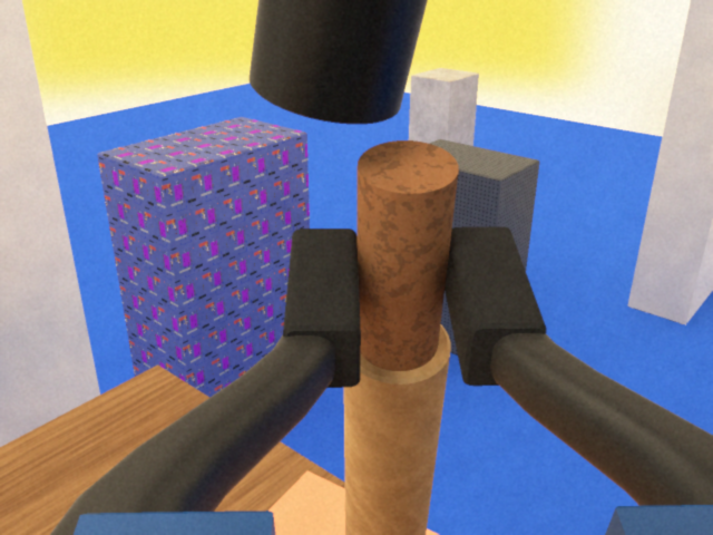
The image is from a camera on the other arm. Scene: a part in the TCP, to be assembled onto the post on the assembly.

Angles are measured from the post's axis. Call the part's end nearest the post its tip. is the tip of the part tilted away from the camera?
no
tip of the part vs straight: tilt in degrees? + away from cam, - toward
-6°
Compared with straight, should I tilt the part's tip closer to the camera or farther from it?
Farther from the camera.
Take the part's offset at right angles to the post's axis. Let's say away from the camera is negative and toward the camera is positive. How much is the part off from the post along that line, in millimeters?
-4.7 mm
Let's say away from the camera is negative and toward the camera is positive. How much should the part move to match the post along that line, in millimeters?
+4.7 mm
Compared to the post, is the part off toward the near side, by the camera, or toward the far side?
Toward the far side, 4.7 mm.
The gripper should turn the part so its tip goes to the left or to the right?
So the tip goes to the right.
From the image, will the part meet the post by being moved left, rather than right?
No
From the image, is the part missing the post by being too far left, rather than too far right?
Yes
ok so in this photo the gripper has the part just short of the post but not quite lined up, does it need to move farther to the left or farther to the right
farther to the right
